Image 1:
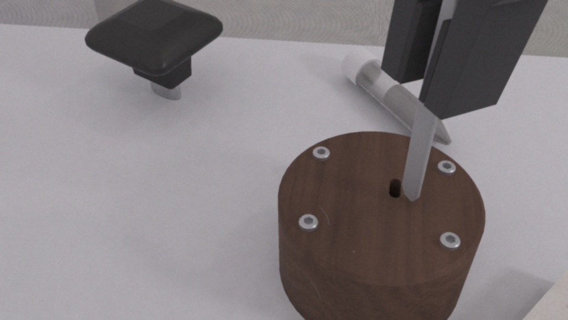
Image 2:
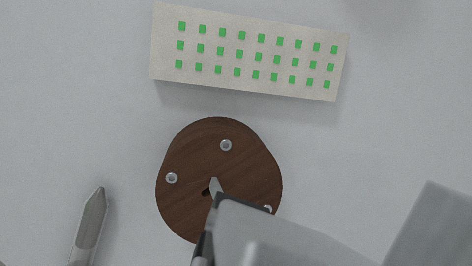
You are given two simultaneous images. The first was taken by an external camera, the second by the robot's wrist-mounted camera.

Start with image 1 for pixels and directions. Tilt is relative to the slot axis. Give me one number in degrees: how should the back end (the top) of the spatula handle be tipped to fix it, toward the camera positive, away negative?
-7.2°
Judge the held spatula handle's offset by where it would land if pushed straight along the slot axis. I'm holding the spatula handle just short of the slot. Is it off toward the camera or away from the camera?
It's off toward the camera.
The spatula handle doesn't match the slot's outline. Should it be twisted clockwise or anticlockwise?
clockwise
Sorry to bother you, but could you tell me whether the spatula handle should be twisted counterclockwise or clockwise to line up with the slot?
Clockwise
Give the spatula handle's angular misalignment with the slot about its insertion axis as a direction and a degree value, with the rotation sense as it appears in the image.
anticlockwise 39.5 deg
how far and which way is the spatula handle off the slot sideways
5.5 mm right
